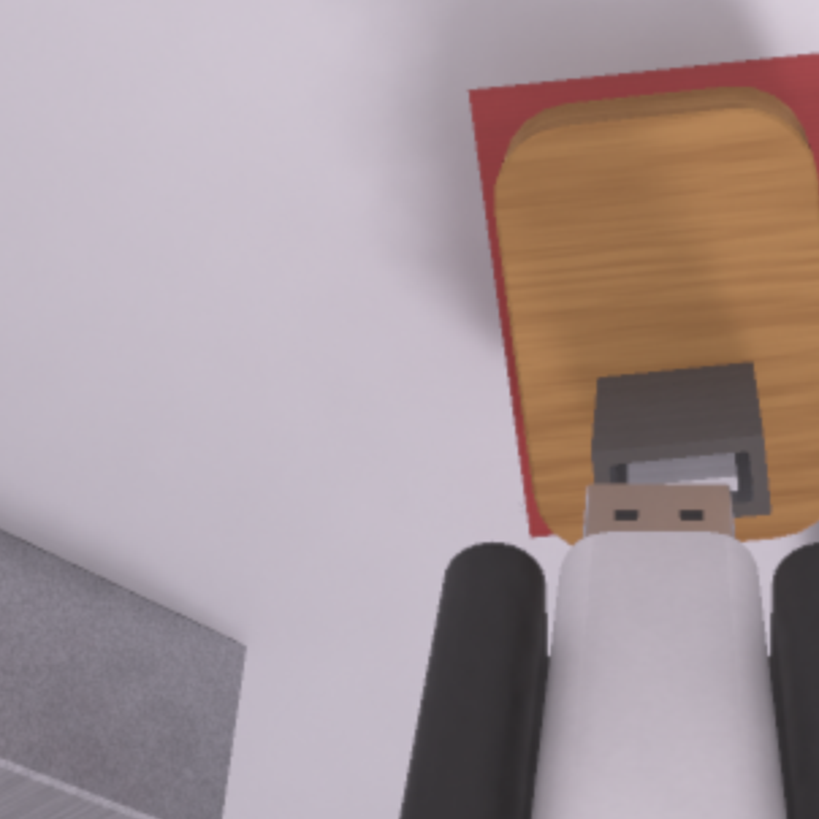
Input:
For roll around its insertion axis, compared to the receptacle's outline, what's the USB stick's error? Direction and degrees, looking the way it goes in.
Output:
Clockwise 6°
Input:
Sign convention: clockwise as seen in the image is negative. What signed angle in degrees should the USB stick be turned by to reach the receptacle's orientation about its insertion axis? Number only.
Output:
6
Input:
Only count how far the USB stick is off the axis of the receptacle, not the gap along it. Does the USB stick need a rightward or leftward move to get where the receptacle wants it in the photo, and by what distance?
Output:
Rightward, 2.0 mm
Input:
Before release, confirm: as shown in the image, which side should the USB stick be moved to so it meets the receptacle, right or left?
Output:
Right
